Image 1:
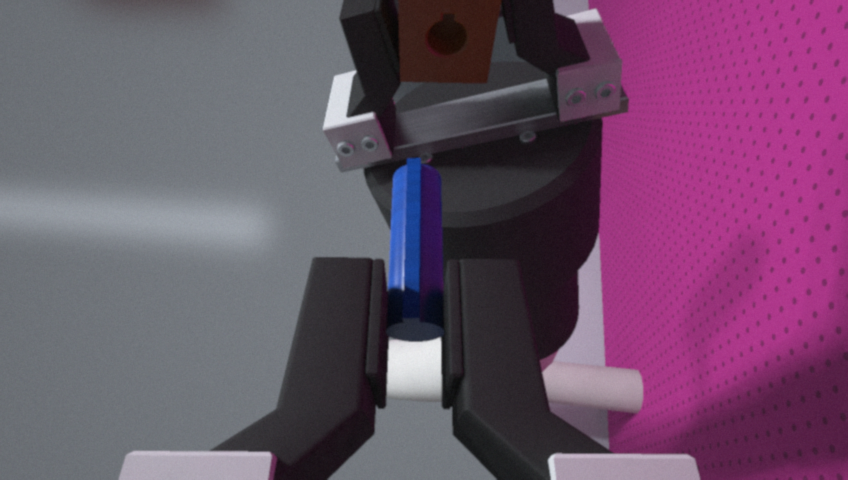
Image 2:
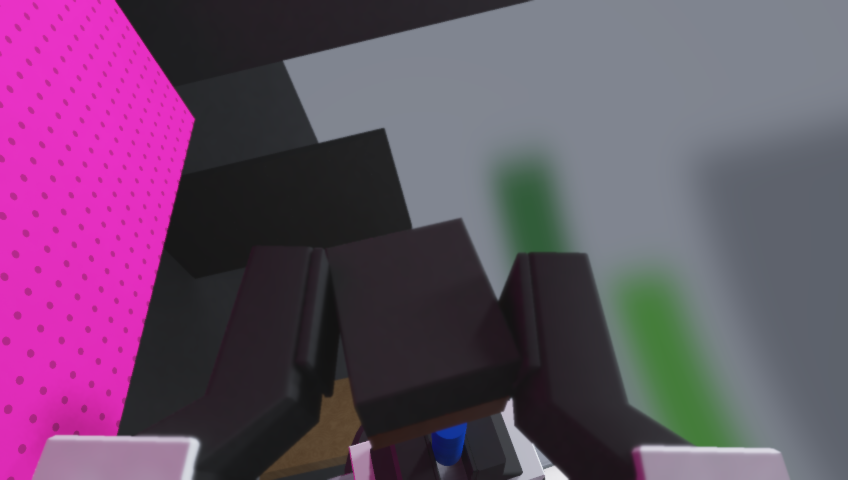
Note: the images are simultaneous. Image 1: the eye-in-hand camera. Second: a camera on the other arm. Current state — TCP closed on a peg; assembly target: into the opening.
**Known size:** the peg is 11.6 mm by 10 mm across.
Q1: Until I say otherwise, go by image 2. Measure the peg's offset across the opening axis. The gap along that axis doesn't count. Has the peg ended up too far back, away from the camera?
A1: Yes
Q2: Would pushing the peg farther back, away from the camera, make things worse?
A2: Yes
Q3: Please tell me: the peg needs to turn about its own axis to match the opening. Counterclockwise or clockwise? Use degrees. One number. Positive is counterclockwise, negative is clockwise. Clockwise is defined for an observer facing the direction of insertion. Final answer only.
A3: -7
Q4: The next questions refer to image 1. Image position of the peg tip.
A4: [417, 179]
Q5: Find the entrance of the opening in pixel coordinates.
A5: [446, 39]
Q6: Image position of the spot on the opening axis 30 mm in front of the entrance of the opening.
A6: [449, 124]
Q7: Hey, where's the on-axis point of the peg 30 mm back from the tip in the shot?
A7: [415, 315]
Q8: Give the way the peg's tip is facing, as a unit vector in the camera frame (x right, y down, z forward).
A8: [0.00, -0.86, 0.51]
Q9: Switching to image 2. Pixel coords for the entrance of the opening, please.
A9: [419, 360]
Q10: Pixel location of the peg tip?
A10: [449, 420]
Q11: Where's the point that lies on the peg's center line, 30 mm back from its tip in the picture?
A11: [447, 447]
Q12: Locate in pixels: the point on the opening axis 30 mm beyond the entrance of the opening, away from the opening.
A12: [423, 408]
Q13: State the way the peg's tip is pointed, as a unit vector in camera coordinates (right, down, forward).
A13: [-0.02, -0.60, -0.80]
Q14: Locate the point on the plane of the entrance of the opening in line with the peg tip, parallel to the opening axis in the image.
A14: [454, 351]
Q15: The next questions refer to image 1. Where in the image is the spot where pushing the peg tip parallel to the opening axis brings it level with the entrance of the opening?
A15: [419, 39]
